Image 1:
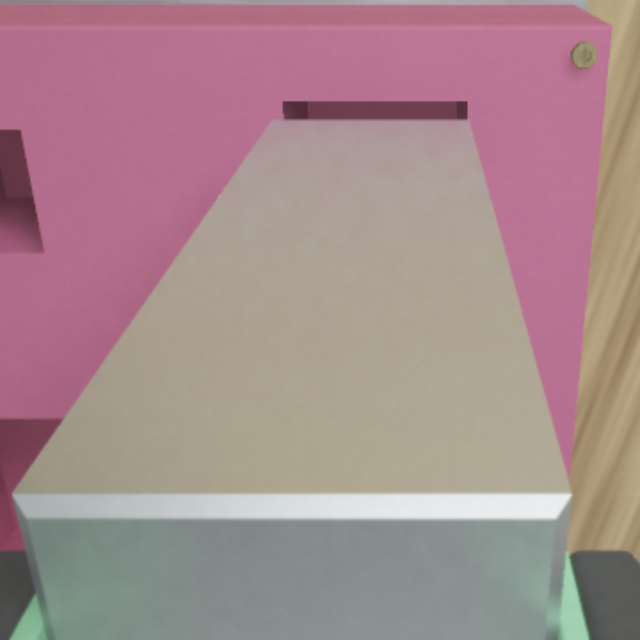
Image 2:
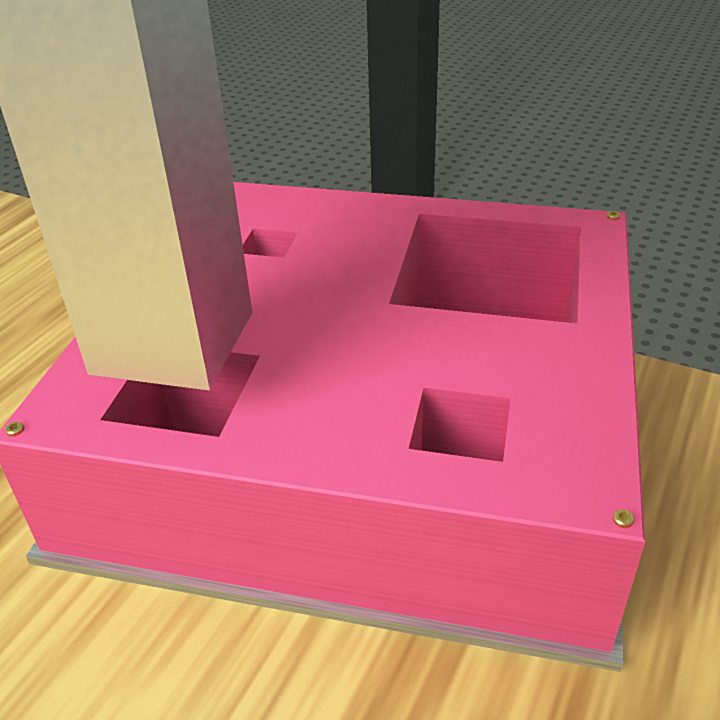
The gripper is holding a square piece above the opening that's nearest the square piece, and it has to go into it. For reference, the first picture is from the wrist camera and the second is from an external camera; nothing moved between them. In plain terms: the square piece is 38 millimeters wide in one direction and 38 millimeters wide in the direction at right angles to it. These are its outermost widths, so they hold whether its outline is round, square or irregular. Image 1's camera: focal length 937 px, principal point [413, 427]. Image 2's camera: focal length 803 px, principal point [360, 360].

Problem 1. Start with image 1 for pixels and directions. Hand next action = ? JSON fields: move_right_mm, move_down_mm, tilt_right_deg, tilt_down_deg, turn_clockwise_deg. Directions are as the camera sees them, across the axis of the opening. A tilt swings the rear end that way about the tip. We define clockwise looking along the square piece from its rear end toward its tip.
{"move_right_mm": 0.2, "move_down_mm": 0.0, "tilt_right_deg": 0, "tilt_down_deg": 0, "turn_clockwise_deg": 0}
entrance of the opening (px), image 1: [376, 193]
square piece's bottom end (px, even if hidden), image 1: [372, 215]
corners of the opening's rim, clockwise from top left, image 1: [282, 101], [467, 101], [463, 278], [293, 278]
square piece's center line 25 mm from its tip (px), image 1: [367, 253]
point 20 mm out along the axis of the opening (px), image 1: [373, 219]
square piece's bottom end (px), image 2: [174, 345]
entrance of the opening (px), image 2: [183, 386]
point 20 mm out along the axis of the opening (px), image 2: [172, 337]
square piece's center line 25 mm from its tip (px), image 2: [158, 277]
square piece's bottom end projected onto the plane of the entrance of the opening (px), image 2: [183, 386]
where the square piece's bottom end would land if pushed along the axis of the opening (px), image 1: [375, 193]
